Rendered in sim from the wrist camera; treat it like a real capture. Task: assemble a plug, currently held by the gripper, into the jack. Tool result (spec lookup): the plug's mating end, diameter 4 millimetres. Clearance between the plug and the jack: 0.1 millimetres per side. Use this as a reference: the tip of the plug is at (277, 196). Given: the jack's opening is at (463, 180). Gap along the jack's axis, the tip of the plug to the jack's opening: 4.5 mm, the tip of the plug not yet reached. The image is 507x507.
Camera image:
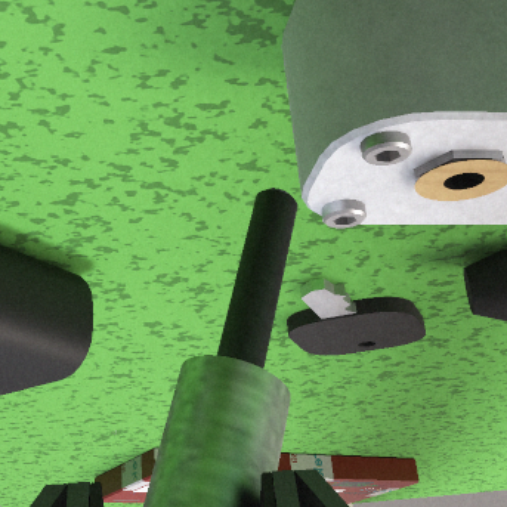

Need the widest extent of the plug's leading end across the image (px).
30 px
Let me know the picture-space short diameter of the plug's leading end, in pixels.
16 px
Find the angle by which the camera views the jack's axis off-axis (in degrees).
67.7 deg
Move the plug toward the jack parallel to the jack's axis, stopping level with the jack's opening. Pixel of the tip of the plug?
(272, 152)
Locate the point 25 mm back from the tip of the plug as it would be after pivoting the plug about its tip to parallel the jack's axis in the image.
(312, 498)
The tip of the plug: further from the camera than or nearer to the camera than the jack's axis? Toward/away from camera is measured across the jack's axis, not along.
Nearer
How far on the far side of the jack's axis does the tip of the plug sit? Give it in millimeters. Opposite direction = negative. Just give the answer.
-13
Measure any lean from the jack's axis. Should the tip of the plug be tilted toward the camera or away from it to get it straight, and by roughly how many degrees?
Toward the camera, 13.0°
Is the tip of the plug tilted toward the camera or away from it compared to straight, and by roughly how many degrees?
Away from the camera, 13.0°
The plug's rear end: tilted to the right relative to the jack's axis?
No
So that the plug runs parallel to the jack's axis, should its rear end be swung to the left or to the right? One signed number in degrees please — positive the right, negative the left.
15.5
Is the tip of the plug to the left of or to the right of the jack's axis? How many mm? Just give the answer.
Left, 18 mm
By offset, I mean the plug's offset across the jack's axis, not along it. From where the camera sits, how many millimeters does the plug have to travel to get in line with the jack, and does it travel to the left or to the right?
18 mm, to the right
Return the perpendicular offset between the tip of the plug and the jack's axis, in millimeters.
23 mm
